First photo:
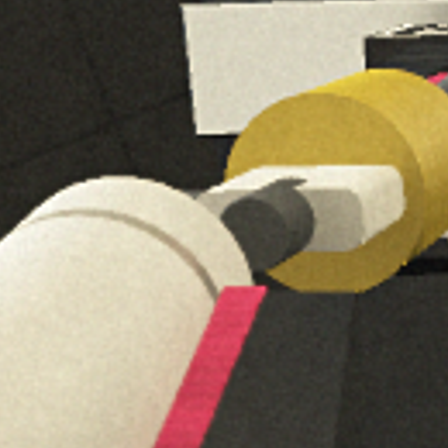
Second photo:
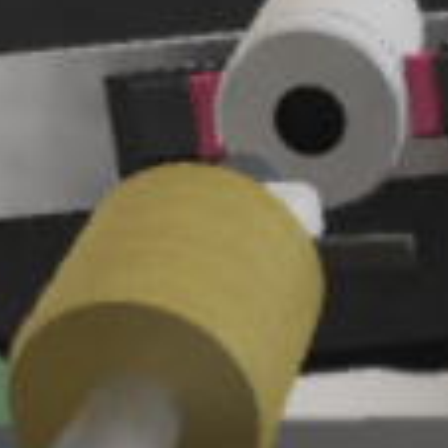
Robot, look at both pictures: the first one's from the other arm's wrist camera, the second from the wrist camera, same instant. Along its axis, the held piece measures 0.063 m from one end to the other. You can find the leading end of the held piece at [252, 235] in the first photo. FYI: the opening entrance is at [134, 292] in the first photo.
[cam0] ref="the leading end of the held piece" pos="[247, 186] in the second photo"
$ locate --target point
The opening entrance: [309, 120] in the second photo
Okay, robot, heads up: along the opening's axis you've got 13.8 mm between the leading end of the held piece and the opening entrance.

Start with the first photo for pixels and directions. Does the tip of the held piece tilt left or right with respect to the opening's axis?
Left
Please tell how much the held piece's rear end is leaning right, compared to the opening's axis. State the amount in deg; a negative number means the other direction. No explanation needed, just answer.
+6
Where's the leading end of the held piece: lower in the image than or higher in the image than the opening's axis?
Lower
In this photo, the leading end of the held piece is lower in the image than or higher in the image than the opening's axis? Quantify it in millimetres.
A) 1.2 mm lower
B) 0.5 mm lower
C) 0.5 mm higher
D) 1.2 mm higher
A
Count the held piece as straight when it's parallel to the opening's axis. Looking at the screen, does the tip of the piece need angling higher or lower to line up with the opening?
Lower
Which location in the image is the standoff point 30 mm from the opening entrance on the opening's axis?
[258, 147]
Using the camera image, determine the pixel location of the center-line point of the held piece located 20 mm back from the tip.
[345, 184]
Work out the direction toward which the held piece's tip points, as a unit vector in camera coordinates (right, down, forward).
[-0.10, 0.24, -0.97]
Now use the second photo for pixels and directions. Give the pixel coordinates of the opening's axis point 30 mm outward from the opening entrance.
[269, 225]
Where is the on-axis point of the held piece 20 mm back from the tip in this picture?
[185, 312]
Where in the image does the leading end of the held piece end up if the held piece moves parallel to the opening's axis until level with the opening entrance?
[267, 141]
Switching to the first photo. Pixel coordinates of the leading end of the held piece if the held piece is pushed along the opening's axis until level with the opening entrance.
[195, 312]
